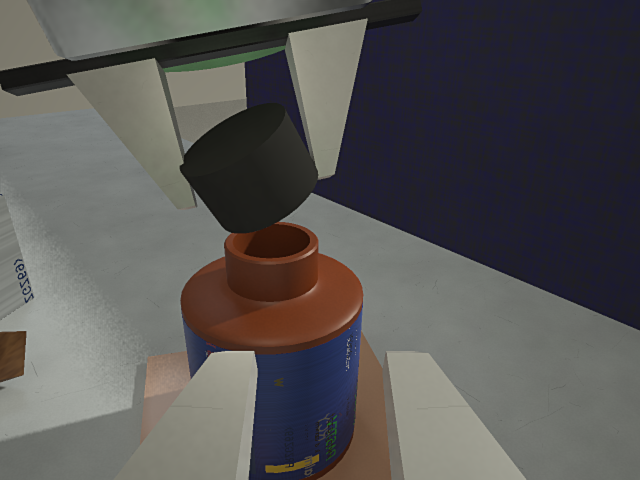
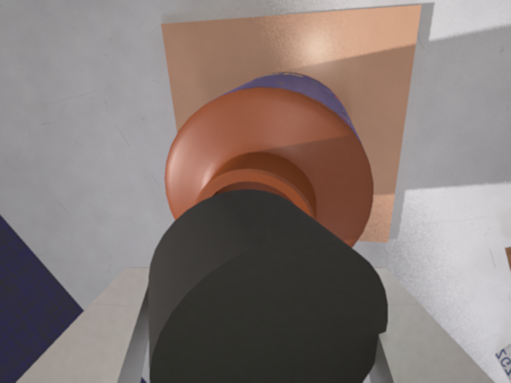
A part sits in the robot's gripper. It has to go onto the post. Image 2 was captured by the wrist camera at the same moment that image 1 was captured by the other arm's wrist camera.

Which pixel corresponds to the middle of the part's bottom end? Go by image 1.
[268, 195]
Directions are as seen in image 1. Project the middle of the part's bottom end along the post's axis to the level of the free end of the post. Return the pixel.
[270, 239]
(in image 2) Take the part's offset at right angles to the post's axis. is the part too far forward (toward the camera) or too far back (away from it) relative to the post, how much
too far back, 0.7 mm
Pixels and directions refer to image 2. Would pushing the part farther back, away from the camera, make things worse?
Yes
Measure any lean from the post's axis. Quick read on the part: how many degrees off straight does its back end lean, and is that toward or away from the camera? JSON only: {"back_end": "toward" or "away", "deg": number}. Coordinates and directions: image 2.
{"back_end": "toward", "deg": 15}
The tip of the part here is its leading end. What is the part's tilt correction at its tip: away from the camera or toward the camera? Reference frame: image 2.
The tip needs 15° toward the camera.
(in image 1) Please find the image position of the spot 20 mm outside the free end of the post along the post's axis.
[269, 186]
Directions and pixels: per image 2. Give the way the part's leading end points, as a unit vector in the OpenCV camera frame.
[-0.31, -0.29, 0.91]
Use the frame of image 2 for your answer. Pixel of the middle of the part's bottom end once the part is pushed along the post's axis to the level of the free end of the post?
[253, 232]
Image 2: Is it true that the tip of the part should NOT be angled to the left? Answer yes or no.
yes
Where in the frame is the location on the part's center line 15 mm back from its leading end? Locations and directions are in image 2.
[263, 316]
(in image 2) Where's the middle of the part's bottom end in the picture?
[240, 272]
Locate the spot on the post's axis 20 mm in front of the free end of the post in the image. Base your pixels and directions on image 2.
[234, 278]
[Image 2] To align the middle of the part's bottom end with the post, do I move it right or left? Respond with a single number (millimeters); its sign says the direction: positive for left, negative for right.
0.7
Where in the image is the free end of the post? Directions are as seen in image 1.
[271, 239]
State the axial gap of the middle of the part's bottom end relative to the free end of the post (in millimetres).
16.6
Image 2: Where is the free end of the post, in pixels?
[251, 229]
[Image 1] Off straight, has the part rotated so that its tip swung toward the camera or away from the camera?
Away from the camera
